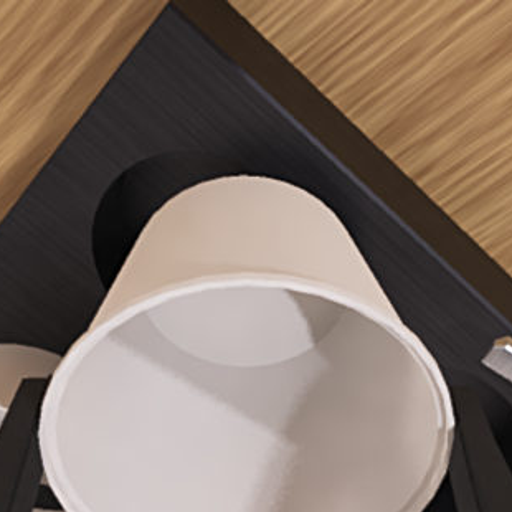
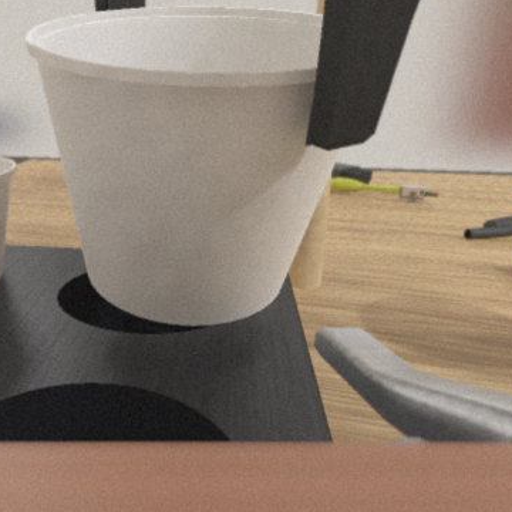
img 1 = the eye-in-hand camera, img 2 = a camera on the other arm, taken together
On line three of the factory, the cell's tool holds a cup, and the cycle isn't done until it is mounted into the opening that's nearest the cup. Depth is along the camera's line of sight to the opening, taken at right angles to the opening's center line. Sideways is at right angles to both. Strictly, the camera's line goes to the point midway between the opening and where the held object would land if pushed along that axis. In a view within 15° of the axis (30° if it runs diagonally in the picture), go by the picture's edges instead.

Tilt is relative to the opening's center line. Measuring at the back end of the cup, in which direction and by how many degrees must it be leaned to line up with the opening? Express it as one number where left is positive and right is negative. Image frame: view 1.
+12.9°
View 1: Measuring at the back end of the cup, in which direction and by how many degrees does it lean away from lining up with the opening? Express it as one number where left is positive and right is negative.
-12.9°
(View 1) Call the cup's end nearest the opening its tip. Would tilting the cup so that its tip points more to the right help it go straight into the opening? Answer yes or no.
yes
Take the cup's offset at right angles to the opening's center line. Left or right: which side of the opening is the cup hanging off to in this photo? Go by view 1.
right
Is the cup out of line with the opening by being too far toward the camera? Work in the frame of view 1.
Yes
